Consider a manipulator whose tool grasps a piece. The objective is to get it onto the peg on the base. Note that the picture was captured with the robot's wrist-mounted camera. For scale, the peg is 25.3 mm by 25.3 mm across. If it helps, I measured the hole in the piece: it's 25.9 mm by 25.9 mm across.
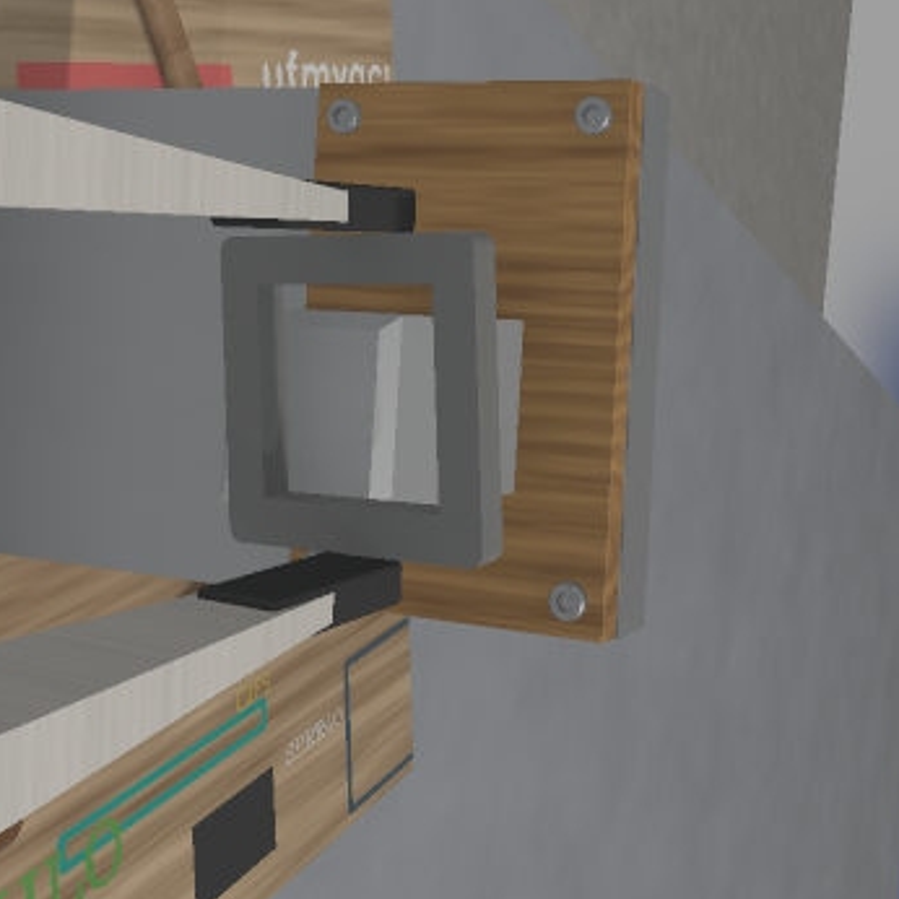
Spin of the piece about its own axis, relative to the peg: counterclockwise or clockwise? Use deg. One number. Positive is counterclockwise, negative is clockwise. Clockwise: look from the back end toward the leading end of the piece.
+2
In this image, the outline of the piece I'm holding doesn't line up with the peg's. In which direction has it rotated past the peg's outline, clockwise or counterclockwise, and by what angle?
Counterclockwise, 2°.
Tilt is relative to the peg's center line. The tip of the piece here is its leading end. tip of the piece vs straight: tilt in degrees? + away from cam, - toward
-8°
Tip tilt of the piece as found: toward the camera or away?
As found, the tip is tilted 8° toward the camera.
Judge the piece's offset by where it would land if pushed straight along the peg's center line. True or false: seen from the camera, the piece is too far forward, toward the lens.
True
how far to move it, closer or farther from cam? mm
farther, 13.3 mm
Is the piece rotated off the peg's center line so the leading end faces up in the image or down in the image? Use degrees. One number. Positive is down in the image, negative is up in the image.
-5
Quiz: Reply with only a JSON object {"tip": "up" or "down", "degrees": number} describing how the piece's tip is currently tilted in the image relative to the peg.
{"tip": "up", "degrees": 5}
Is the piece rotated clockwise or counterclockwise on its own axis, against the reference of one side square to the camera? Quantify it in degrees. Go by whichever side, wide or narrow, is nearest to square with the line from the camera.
Clockwise, 10°
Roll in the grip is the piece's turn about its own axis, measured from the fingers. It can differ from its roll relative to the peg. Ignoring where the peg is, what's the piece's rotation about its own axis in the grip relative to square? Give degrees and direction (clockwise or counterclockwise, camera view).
3° counterclockwise
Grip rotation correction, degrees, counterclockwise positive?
-3°
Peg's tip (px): [300, 410]
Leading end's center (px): [368, 390]
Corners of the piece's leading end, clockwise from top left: [245, 236], [495, 230], [504, 561], [255, 533]
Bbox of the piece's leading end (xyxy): [245, 230, 504, 561]
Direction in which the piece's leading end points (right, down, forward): [0.48, -0.03, 0.88]
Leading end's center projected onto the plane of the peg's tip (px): [391, 389]
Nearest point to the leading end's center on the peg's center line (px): [275, 412]
